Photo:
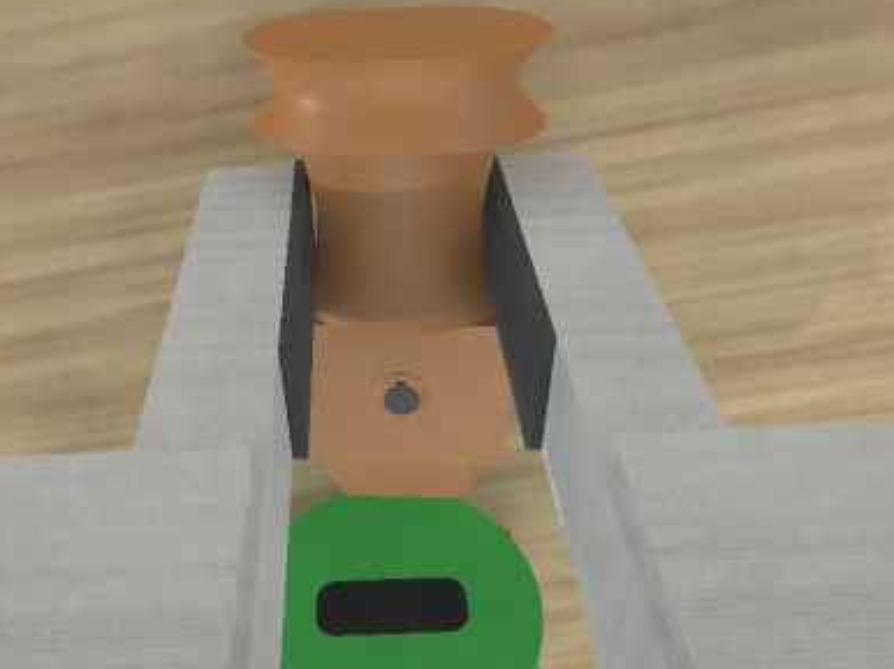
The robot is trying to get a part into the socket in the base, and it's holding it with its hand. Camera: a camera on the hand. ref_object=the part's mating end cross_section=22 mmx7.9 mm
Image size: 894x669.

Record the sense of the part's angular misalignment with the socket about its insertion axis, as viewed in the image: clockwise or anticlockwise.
clockwise
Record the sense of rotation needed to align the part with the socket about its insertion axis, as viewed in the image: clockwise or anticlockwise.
anticlockwise
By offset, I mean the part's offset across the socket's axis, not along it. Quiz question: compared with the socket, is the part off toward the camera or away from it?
Away from it
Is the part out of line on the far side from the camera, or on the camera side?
On the far side from the camera, 3 mm.
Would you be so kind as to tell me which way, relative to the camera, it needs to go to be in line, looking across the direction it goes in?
Toward the camera
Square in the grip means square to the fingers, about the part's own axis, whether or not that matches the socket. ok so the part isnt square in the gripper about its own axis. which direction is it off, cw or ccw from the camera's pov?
cw
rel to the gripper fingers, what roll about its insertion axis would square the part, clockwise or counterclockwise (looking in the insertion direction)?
counterclockwise
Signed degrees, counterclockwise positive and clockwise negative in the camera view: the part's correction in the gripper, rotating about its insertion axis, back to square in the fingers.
4.9°
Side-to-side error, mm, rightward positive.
2 mm
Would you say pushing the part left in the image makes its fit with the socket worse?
No
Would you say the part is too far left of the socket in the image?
No
